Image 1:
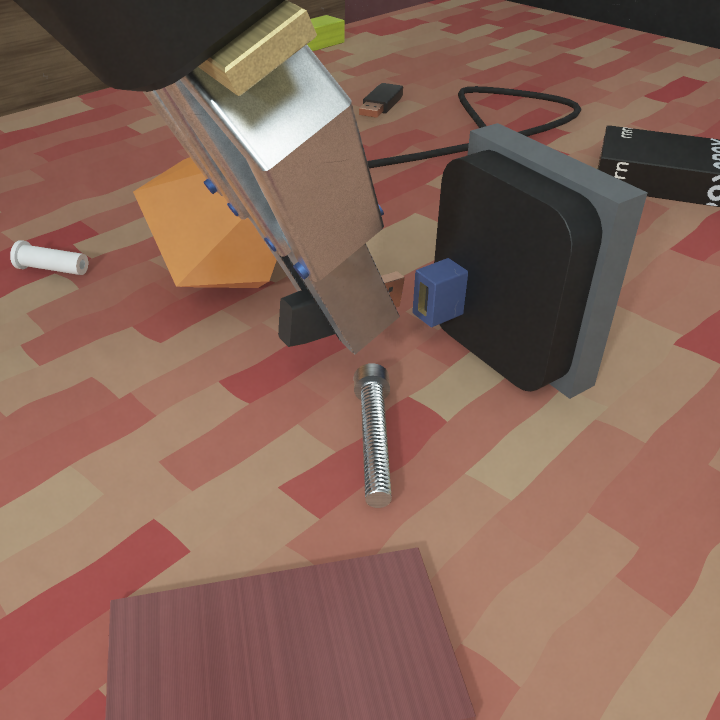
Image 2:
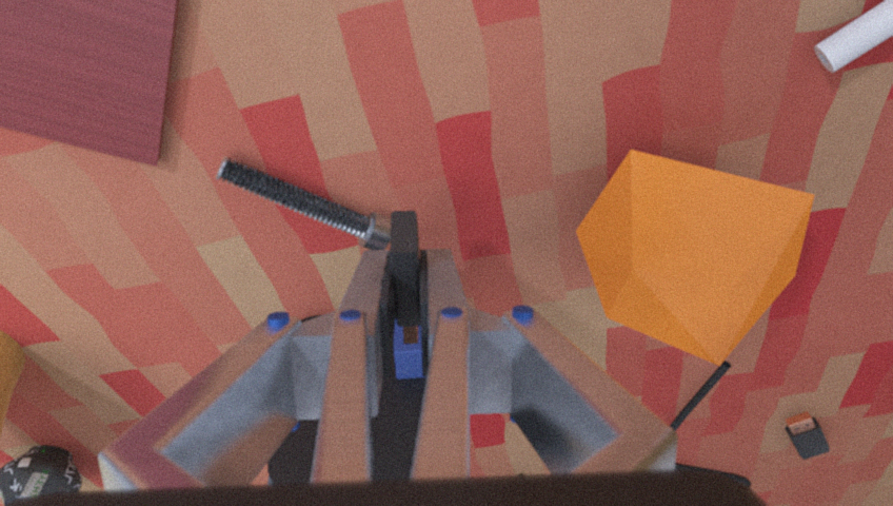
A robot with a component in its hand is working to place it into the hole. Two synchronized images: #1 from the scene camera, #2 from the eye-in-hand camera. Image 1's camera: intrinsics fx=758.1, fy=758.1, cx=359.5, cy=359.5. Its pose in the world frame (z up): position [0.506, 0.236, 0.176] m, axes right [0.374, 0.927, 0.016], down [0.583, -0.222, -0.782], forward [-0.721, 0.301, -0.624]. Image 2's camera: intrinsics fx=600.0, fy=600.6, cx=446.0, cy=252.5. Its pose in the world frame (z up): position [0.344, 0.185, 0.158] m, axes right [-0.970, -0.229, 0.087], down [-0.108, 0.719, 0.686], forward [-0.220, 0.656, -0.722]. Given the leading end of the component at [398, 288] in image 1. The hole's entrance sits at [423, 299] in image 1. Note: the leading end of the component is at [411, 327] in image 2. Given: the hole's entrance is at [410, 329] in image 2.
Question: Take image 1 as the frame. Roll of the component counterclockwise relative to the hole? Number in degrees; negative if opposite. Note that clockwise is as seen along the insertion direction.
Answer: -3
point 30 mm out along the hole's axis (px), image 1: [353, 327]
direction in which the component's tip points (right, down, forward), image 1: [0.81, -0.28, 0.52]
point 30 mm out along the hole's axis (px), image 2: [406, 268]

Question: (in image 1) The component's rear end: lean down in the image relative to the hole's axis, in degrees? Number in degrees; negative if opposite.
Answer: -3
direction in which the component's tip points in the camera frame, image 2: [0.00, 0.66, 0.75]
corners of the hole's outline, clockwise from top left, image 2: [402, 316], [416, 315], [418, 343], [403, 344]
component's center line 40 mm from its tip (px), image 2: [404, 244]
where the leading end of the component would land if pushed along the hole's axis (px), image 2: [412, 348]

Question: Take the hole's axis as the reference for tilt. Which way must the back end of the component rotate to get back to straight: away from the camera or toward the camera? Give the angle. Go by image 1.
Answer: Away from the camera, 4°

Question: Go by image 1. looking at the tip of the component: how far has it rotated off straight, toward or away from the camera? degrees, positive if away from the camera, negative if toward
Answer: +4°

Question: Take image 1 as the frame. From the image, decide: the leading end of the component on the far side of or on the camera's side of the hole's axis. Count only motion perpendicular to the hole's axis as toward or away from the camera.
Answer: camera's side

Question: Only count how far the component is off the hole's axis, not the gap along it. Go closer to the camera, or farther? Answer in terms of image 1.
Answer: Farther.
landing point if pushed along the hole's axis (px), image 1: [424, 279]

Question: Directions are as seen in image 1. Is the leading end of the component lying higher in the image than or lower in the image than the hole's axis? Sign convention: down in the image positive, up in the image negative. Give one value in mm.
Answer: -6.4

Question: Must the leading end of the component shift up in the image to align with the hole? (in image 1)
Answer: no
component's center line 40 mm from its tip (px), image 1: [299, 318]

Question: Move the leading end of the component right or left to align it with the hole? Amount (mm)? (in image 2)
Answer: left, 0.4 mm
